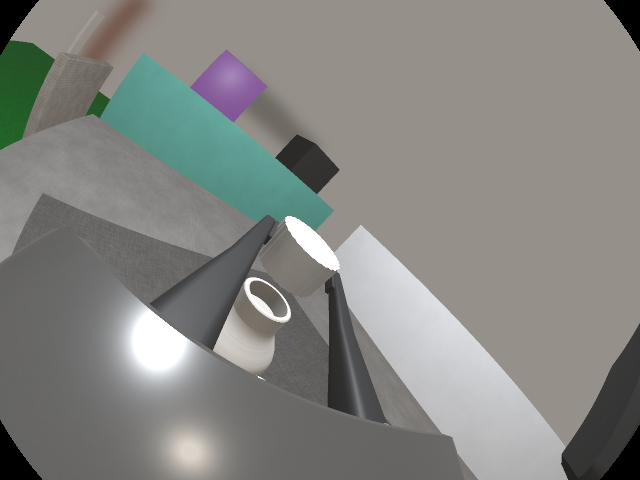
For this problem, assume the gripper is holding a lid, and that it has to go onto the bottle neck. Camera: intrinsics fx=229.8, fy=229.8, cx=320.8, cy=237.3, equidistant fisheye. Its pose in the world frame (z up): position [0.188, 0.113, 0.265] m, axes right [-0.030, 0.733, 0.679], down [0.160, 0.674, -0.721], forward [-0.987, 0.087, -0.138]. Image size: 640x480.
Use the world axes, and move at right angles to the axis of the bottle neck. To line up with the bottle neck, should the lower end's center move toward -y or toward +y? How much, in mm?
+y, 4 mm

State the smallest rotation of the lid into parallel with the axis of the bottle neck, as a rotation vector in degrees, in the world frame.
[1, -6, 0]

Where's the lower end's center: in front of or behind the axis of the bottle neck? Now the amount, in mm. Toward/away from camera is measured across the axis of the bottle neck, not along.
In front, 1 mm

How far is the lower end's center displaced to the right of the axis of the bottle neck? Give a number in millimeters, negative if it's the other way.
-4

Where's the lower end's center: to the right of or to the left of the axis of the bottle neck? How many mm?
Left, 4 mm

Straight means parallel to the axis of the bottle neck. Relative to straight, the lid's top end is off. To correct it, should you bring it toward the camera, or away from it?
away

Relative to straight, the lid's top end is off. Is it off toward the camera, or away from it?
toward

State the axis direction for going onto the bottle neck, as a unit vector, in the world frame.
[0.00, 0.00, -1.00]

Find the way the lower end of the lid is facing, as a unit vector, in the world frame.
[-0.10, -0.02, -0.99]
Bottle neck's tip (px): (269, 298)
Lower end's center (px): (286, 269)
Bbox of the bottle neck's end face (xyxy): [245, 277, 290, 320]
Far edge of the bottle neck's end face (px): (276, 289)
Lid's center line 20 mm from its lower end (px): (309, 245)
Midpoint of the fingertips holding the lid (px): (302, 248)
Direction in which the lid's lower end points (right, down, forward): [-0.69, 0.69, 0.23]
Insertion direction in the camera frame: [-0.68, 0.72, 0.14]
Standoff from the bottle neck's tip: 22 mm
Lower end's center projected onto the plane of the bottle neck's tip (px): (263, 293)
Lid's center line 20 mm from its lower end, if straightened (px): (309, 244)
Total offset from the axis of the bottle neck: 4 mm
